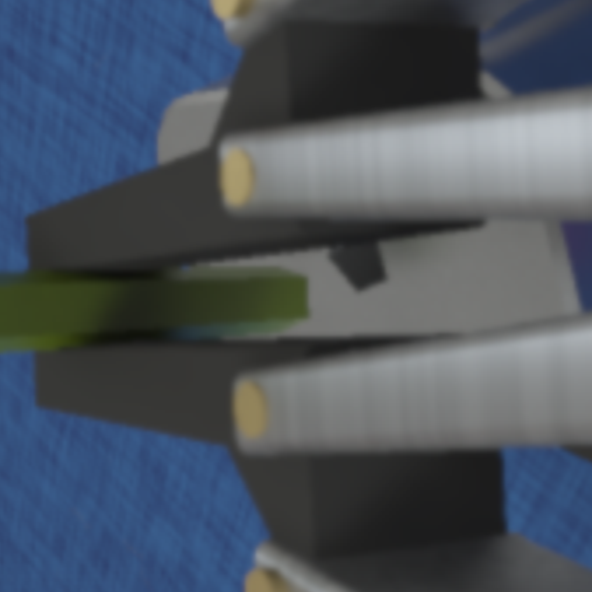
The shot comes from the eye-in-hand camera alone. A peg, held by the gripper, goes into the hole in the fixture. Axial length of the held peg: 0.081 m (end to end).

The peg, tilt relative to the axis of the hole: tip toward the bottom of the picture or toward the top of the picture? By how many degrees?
17° down

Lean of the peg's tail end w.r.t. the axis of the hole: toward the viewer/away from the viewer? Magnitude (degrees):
17° toward

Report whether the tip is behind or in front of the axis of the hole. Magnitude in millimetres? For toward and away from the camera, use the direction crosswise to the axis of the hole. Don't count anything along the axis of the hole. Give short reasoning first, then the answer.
Tip at (288, 298), hole at (356, 257)
Gap along the axis ≈ 10.1 mm
Pushed straight in, it lands at (338, 269)
Its miss has a component of 21.6 px away from the viewer
Scale that way ≈ 4.91 px/mm
Offset = 21.6 / 4.91 = 4.4 mm
Answer: 4.4 mm behind
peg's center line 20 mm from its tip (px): (185, 303)
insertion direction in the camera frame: [0.76, -0.41, 0.51]
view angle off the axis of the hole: 49°
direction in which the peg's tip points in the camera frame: [0.73, -0.04, 0.68]
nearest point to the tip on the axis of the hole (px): (305, 287)
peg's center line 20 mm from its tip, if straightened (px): (178, 362)
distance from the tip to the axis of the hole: 4.4 mm
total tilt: 24°
